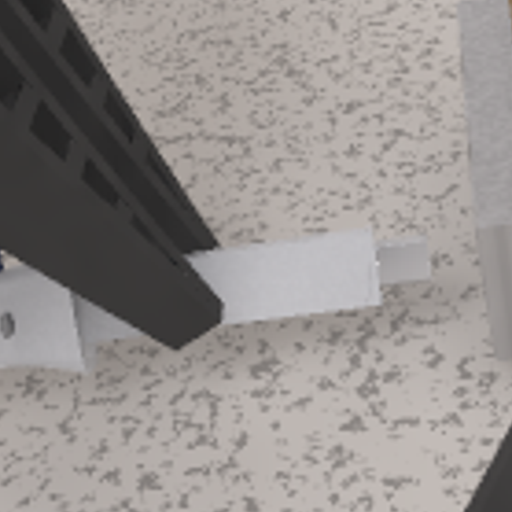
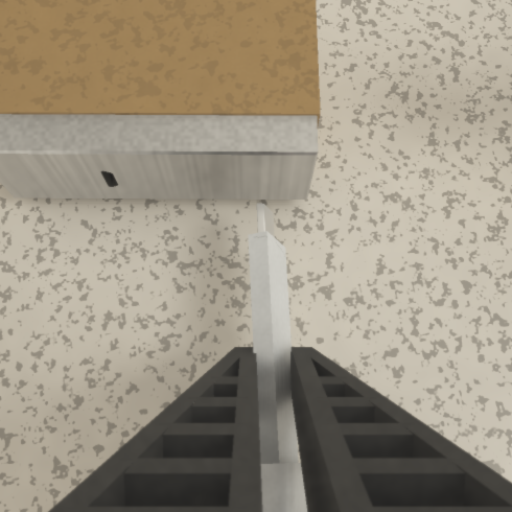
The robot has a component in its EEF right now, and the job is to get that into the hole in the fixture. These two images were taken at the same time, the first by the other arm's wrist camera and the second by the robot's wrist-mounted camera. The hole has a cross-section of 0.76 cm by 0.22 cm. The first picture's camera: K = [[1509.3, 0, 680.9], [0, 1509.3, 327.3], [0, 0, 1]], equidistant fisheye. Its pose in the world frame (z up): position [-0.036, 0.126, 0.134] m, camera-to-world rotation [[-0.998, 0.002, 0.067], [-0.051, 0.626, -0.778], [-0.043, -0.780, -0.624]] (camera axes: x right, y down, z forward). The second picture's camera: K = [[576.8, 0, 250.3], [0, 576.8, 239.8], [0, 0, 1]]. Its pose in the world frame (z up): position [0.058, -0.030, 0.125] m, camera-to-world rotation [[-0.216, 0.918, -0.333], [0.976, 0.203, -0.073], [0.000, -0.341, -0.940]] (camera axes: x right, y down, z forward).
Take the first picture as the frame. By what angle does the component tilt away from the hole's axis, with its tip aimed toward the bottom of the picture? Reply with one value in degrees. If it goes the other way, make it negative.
0
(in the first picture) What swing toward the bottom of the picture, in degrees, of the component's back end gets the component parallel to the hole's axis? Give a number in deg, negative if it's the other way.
0
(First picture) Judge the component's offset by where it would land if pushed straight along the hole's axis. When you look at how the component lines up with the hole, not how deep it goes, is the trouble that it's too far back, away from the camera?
No
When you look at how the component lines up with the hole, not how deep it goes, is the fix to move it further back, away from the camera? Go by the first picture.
Yes
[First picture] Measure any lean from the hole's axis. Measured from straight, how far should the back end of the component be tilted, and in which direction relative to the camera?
3°, away from the camera
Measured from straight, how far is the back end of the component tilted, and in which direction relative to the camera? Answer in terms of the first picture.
3°, toward the camera
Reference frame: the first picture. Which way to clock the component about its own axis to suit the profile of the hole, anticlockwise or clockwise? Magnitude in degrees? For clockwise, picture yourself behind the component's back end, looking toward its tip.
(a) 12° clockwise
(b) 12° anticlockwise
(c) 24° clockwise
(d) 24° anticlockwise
c
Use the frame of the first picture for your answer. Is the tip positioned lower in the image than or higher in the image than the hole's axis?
lower
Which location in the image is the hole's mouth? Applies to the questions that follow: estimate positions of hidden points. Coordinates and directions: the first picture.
(470, 135)
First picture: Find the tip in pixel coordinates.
(429, 258)
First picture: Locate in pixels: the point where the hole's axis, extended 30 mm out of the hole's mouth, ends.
(280, 162)
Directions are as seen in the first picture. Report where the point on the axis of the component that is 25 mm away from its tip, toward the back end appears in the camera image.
(250, 282)
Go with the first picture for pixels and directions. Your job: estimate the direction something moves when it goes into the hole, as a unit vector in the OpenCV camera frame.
[0.99, -0.13, 0.10]
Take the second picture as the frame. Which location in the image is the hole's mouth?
(110, 179)
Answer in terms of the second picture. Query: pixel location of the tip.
(265, 208)
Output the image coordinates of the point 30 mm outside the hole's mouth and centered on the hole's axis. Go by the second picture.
(96, 318)
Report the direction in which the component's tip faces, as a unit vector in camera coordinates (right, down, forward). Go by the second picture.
[-0.04, -0.93, 0.37]
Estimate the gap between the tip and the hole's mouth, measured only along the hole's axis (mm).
7.0
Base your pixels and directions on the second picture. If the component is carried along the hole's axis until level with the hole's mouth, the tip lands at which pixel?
(265, 178)
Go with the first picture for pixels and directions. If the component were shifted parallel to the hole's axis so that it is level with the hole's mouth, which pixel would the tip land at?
(480, 251)
